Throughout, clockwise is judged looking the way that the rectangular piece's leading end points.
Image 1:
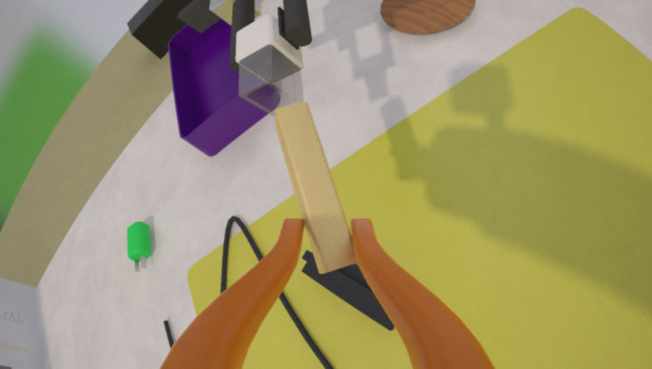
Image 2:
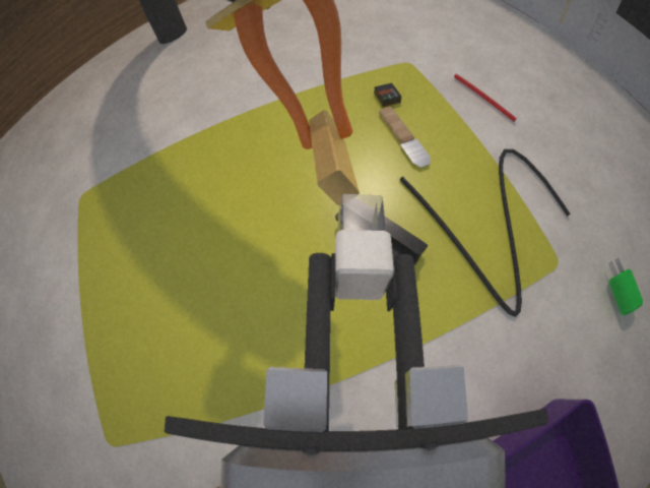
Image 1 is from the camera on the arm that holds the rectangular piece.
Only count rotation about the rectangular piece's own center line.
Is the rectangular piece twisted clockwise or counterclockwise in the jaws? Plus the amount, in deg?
Clockwise, 7°
